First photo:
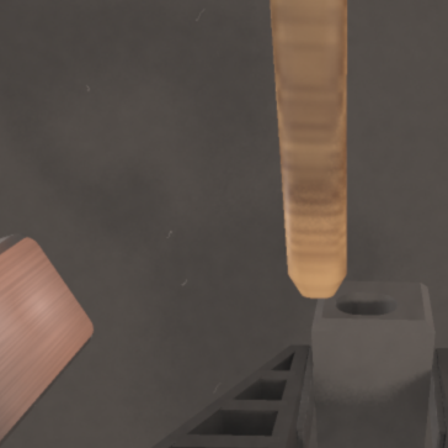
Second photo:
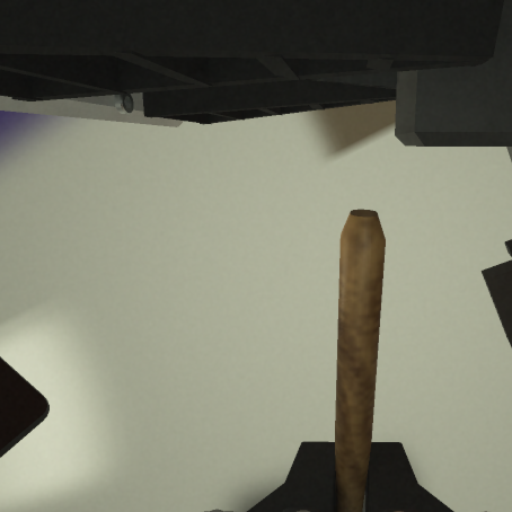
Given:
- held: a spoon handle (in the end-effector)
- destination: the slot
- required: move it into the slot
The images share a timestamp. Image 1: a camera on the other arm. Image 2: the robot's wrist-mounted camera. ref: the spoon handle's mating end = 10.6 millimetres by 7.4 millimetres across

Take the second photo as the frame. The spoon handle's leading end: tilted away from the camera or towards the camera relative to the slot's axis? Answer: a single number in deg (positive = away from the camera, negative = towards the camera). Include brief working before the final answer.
Leading end at (363, 212)
50 mm back along its center line: (352, 450)
If it were straight, that would be at (360, 453)
The difference has a component of 1.6 px away from the camera
At about 3.85 px/mm, that's 1.6 / 3.85 = 0.4 mm
Its rear end leans asin(0.4 / 50) = 0° that way
Answer: 0
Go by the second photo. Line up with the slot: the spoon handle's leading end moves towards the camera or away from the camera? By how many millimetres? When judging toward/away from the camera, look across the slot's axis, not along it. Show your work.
The second photo: leading end at (363, 212), slot at (455, 146)
The first photo: leading end at (318, 292), slot at (366, 303)
Let g be the gap along the axis, d the offset away from the second photo's camera, and s the offset to the right in the second photo
s ≈ -14.8 mm
In the second photo it looks 10.4 mm out along the axis: 1.0 g = 10.4
In the first photo it looks -9.1 mm across the axis (right is positive): 0.99 d - 0.14 s = -9.1
Solving: g = 10.4 mm, d = -11.3 mm
Answer: 11.3 mm away
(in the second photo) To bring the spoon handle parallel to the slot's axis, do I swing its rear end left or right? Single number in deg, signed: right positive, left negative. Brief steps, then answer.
Leading end at (363, 212)
50 mm back along its center line: (352, 450)
If it were straight, that would be at (360, 453)
The difference has a component of 8.7 px left
At about 4.81 px/mm, that's 8.7 / 4.81 = 1.8 mm
Its rear end leans asin(1.8 / 50) = 2° that way, so its leading end points right
Answer: 2
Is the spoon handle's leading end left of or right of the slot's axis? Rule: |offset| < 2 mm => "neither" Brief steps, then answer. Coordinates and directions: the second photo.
Leading end at (363, 212), slot at (455, 146)
Gap along the axis ≈ 10.3 mm
Pushed straight in, it lands at (364, 146)
Its miss has a component of 90.4 px left
Scale that way ≈ 6.12 px/mm
Offset = 90.4 / 6.12 = 14.8 mm
Answer: left
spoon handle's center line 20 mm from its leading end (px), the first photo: (314, 183)
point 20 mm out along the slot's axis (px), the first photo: (367, 213)
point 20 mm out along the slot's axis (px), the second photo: (446, 254)
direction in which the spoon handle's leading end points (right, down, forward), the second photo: [0.04, -0.94, -0.33]
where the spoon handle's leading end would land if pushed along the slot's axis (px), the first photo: (320, 340)
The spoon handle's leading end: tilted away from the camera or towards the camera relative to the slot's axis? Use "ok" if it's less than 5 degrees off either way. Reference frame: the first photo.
ok
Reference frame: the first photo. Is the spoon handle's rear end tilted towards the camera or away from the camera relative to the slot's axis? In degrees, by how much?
2 degrees towards
